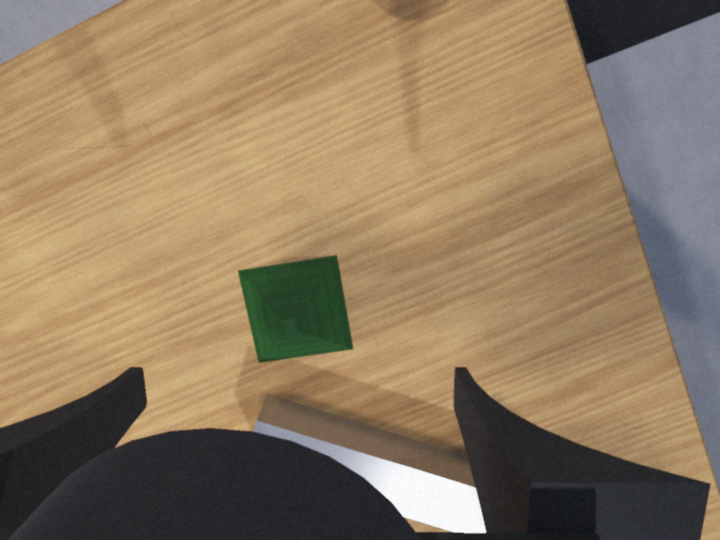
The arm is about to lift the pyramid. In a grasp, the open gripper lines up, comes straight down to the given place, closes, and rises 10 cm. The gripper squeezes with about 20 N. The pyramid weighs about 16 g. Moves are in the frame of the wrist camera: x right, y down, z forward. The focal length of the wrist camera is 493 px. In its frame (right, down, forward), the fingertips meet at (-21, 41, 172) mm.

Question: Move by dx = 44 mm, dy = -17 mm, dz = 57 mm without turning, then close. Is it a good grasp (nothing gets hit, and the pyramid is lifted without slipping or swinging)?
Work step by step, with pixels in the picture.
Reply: Open fingertips: (293, 320) and (526, 319)
Their height above the table: 10 mm
Way in: a finger hits the pyramid at (283, 320).
Answer: No

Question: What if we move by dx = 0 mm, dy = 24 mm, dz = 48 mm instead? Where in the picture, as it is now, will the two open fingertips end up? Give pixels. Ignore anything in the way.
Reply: (192, 414) and (433, 415)

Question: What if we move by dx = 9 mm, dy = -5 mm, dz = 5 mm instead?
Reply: (176, 367) and (476, 367)
